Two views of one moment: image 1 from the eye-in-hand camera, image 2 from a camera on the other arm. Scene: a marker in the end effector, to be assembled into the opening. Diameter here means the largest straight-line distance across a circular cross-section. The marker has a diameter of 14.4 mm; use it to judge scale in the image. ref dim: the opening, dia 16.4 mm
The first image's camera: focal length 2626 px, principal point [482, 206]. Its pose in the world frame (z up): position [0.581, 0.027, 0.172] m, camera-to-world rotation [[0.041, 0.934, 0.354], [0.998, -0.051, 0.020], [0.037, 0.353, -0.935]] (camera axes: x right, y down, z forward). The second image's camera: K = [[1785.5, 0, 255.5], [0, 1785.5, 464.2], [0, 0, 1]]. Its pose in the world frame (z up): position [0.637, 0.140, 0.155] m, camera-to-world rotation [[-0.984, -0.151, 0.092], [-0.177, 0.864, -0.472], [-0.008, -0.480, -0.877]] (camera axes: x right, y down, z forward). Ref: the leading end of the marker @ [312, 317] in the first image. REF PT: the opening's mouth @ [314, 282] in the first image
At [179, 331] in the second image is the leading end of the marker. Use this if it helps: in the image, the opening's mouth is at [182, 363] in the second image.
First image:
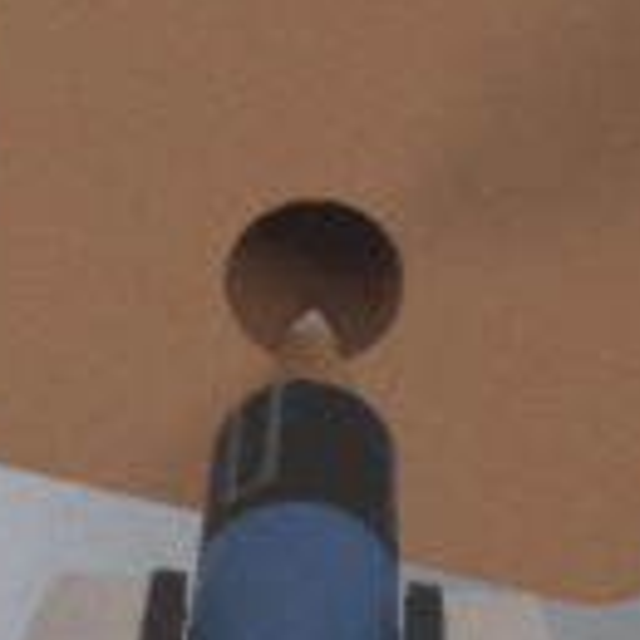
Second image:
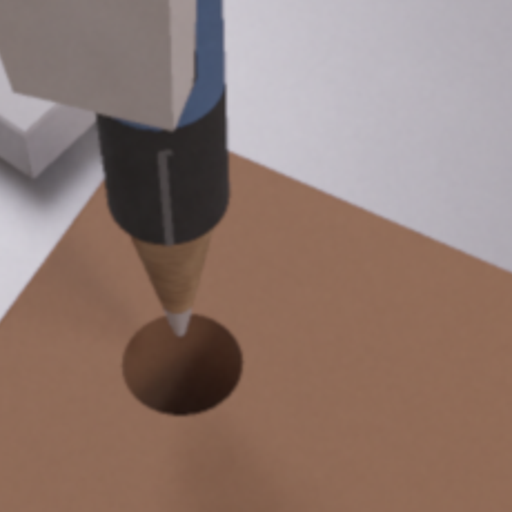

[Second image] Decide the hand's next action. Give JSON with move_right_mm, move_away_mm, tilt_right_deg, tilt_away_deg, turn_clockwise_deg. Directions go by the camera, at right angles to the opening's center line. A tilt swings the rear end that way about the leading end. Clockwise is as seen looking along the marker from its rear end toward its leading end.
{"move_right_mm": 0.0, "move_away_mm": 0.0, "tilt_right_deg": 0, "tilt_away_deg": 0, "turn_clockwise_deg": 0}

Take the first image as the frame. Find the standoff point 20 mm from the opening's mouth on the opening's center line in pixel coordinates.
[309, 373]

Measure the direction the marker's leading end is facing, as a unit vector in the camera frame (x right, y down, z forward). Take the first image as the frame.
[-0.04, -0.35, 0.93]

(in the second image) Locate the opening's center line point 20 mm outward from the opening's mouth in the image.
[175, 278]

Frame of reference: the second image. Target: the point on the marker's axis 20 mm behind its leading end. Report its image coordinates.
[172, 240]

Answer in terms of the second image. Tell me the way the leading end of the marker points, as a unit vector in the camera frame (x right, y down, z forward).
[0.01, 0.48, 0.88]

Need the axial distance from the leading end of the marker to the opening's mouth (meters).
0.0080

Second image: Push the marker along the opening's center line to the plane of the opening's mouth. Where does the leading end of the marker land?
[182, 363]

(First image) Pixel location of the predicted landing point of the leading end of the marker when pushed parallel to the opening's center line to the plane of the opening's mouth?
[314, 282]
